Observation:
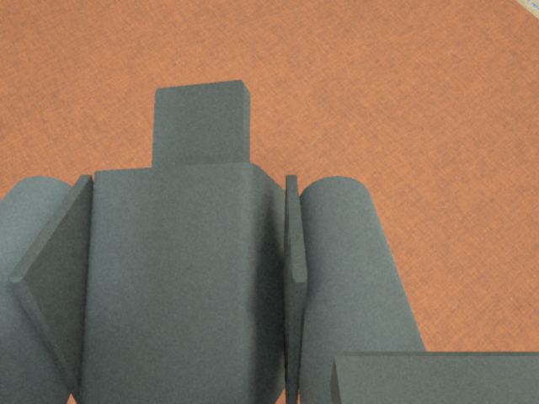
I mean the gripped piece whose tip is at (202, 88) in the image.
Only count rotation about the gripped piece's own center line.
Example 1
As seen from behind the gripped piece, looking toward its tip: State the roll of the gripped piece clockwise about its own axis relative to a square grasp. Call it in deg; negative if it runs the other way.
-13
